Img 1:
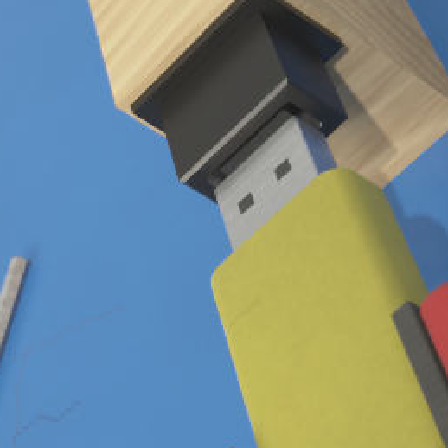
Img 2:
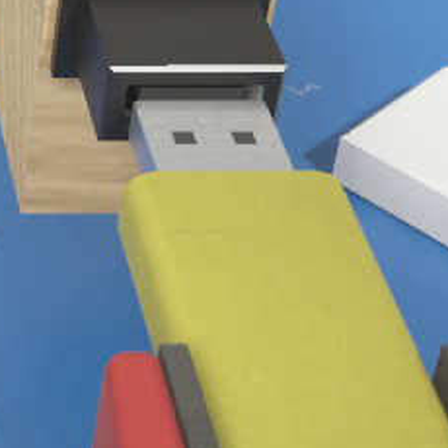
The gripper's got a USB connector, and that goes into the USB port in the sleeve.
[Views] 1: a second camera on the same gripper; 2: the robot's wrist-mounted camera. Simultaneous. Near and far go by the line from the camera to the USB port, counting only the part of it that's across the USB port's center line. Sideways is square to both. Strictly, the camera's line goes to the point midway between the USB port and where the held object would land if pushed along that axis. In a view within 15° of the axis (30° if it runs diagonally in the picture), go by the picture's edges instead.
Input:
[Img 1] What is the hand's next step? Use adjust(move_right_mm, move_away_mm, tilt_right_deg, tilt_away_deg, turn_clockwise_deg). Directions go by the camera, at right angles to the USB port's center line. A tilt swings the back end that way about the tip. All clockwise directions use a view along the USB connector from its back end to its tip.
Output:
adjust(-0.1, -0.2, 0, 0, 0)
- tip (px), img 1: (268, 162)
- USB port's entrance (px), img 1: (263, 152)
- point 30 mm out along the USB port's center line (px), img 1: (339, 358)
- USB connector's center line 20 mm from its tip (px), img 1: (316, 293)
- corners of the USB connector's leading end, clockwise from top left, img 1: (212, 189), (293, 113), (325, 134), (244, 208)
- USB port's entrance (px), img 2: (192, 106)
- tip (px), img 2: (195, 118)
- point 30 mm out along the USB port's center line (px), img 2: (278, 339)
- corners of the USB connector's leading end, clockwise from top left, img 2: (133, 99), (265, 98), (257, 137), (127, 138)
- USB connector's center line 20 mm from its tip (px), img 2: (251, 267)
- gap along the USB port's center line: 1.5 mm
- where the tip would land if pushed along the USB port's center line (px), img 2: (191, 108)
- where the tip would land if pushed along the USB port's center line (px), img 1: (264, 153)
